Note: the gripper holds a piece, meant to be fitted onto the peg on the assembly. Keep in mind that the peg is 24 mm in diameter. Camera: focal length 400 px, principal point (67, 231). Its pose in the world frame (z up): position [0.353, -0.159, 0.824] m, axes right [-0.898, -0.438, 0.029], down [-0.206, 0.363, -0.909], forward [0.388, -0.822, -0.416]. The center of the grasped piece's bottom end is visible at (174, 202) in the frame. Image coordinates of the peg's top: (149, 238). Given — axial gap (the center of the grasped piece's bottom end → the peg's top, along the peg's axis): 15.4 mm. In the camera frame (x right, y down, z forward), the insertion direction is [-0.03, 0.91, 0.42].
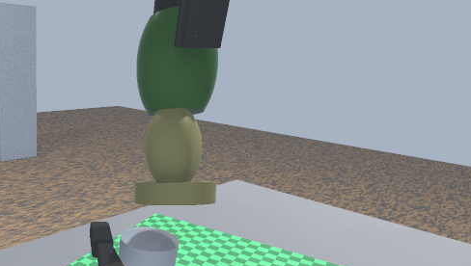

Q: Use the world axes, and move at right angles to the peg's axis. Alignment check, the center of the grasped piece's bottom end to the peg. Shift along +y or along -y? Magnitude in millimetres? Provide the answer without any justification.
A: 5.7 mm +y
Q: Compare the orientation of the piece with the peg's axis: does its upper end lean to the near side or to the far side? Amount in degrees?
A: 16 degrees to the far side
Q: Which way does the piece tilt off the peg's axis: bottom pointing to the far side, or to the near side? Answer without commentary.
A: near side
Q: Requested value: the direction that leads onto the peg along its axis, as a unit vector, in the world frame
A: [0.00, 0.00, -1.00]
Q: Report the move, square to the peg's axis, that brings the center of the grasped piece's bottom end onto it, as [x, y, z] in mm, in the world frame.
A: [6.9, 5.7, 0.0]
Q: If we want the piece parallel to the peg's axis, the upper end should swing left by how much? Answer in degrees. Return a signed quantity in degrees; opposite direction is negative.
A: -7
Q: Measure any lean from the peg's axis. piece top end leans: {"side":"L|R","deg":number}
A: {"side":"L","deg":7}
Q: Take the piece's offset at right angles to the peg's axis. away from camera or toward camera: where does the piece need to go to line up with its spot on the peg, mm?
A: toward camera, 4.2 mm
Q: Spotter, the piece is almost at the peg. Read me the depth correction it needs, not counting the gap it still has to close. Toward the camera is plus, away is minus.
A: +4.2 mm
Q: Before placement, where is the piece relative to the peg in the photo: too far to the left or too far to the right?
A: It's too far to the right.
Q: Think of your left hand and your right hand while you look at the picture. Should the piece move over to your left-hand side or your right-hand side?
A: It should move over to the left-hand side.
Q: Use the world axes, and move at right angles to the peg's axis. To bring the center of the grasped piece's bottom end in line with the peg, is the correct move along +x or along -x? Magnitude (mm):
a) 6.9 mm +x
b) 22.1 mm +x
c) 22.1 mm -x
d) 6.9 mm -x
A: a
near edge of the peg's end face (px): (146, 251)
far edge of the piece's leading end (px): (174, 200)
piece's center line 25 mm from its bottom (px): (175, 139)
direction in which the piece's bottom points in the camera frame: [0.02, 0.99, 0.13]
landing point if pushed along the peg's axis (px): (168, 236)
